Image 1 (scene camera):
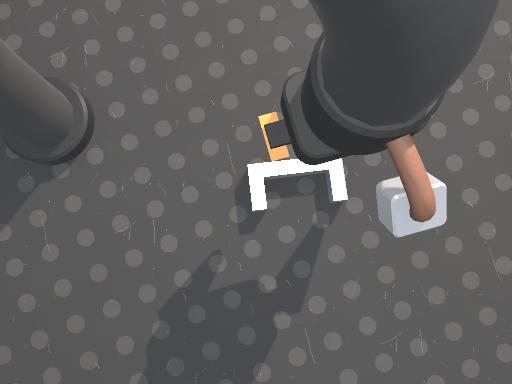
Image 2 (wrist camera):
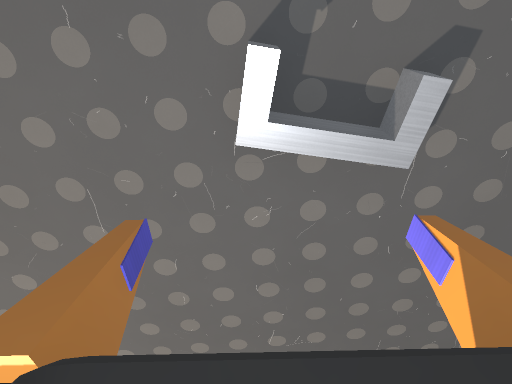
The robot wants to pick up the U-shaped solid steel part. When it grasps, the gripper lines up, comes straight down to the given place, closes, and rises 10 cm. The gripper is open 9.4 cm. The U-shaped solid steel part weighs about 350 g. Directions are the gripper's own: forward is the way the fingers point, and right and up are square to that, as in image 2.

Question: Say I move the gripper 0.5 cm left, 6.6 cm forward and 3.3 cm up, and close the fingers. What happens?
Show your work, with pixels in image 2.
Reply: Open fingertips: (166, 93) and (354, 91)
Their height above the table: 0.9 cm
Way in: clear.
The fingers overlap it by 1.1 cm from their tips.
Width at the pads: 1.6 cm
Once gripped, the pads press on it head-on.
Weight: about 350 g
Center of mass: (329, 121), 4.1 cm horizontally from the middle of where it's gripped
The pads can hold that.
Answer: It's held firmly, and lifts cleanly.

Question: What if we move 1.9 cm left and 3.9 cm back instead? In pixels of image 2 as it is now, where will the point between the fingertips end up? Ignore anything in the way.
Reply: (215, 332)

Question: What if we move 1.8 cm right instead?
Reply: (329, 227)

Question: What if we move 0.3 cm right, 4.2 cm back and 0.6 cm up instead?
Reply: (313, 329)

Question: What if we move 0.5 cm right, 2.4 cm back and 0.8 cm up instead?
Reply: (310, 261)

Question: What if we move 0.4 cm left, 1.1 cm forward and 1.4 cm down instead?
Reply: (267, 237)

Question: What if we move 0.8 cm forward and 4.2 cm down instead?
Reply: (275, 286)

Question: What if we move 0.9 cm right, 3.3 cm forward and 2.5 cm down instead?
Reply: (290, 225)

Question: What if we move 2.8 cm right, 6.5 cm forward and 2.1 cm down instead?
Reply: (315, 185)
